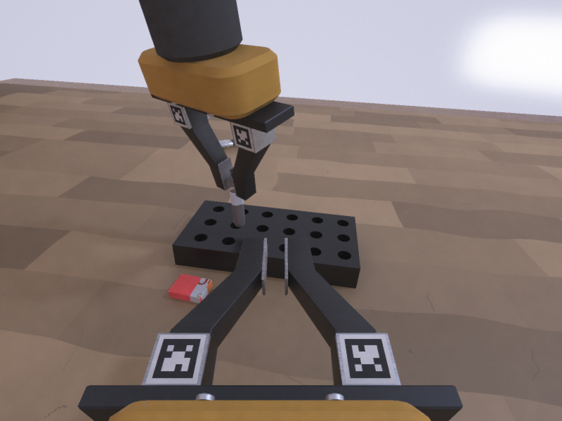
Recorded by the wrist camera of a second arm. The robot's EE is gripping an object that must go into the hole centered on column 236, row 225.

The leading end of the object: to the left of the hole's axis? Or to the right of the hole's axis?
right
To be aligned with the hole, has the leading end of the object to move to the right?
no
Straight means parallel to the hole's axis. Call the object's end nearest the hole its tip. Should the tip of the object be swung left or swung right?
It should be swung left.
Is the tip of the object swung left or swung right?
It's swung right.
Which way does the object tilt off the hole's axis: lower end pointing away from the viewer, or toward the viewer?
toward
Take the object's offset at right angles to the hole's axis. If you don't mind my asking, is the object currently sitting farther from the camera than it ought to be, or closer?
closer
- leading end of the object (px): x=240, y=226
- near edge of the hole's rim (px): x=236, y=228
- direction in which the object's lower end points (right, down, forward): [0.05, 0.92, 0.40]
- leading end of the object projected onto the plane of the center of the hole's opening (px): x=240, y=233
